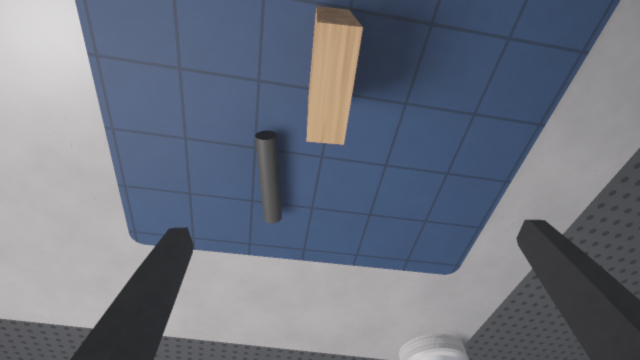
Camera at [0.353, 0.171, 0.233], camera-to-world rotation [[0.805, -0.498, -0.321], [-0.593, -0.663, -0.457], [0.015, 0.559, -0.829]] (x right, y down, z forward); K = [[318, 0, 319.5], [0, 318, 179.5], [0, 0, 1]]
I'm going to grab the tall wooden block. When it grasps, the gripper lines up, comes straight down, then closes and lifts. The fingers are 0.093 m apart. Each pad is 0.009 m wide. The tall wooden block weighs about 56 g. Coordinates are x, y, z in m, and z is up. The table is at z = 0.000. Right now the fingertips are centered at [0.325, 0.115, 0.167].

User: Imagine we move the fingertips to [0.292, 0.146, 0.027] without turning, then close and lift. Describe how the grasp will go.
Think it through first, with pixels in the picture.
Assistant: Open fingertips: [188, 74] and [335, 71]
Their height above the table: 0.027 m
Way in: a finger hits the tall wooden block at [345, 88].
Answer: A finger hits the tall wooden block on the way in.

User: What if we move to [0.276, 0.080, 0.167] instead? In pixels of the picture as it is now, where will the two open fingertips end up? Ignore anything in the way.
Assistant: [175, 345] and [420, 339]
